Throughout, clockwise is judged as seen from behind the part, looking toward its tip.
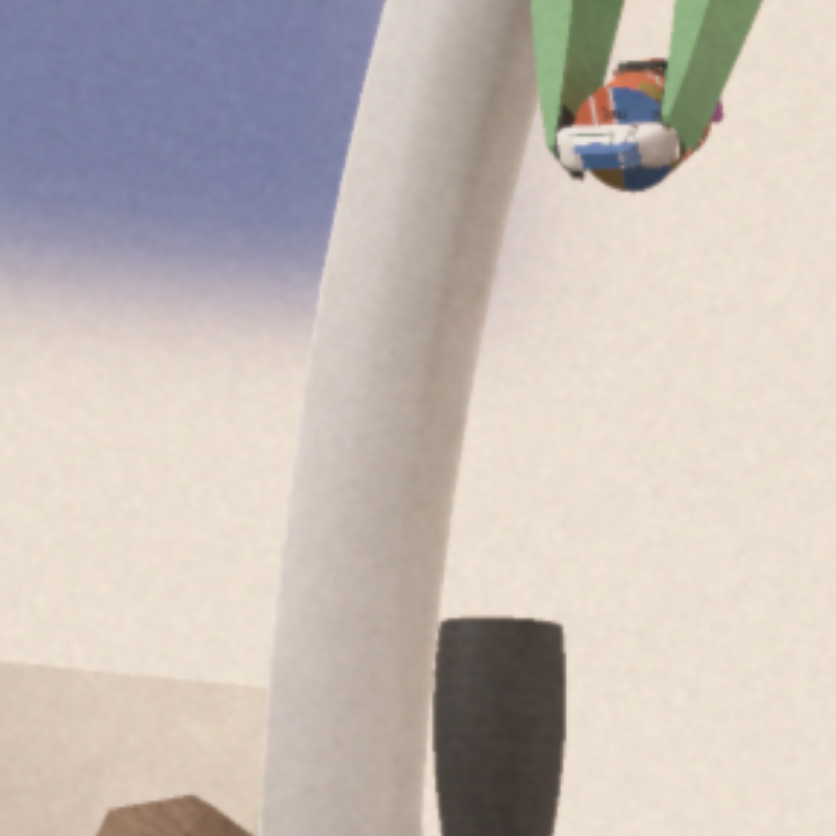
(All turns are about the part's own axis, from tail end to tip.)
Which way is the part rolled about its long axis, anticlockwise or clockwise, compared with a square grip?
anticlockwise

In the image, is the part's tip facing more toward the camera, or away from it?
toward
